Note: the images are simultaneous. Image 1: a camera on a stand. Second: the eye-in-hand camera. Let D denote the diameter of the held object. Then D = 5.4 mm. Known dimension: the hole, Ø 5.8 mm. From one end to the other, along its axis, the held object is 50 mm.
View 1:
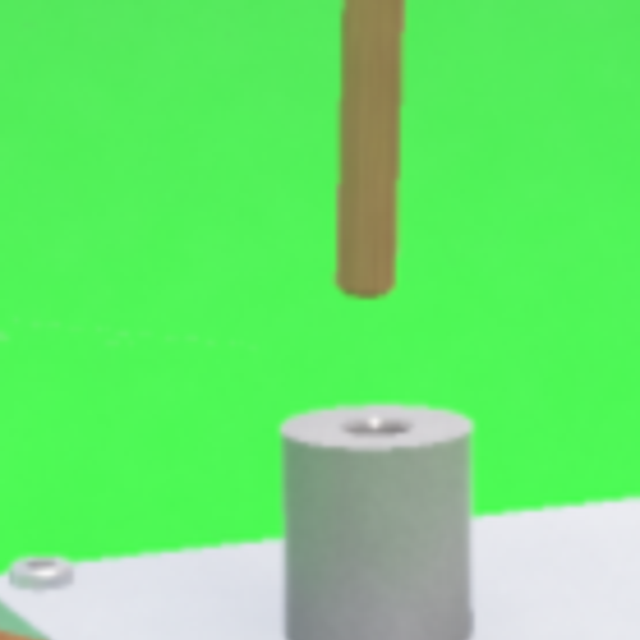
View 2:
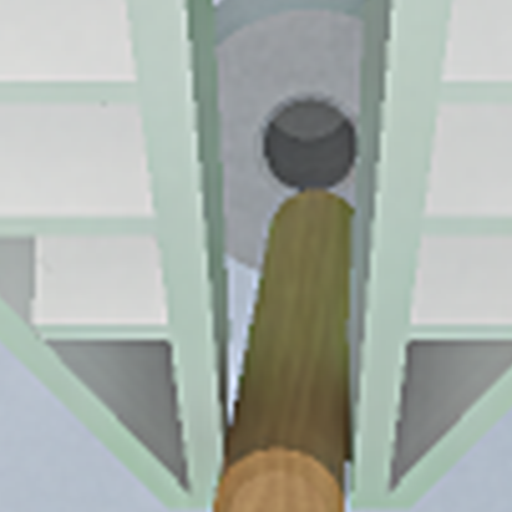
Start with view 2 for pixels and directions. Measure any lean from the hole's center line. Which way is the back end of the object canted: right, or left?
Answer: It's canted left.

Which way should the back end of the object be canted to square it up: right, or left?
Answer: It should be canted right.

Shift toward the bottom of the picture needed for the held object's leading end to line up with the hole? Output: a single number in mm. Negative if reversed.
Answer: -2.6

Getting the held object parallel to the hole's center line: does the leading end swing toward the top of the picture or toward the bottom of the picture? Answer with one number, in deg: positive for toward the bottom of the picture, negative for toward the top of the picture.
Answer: 0
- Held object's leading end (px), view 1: (365, 294)
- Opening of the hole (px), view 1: (376, 426)
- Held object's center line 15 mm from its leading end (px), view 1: (370, 121)
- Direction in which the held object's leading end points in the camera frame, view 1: [-0.01, 0.95, 0.31]
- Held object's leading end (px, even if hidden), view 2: (316, 232)
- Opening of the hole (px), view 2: (310, 148)
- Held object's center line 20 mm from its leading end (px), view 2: (304, 324)
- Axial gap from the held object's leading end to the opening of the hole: 11.2 mm
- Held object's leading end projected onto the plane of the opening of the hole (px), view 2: (314, 189)
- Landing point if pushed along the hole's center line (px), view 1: (366, 420)

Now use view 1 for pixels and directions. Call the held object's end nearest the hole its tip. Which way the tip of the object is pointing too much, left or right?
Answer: It points too much to the left.
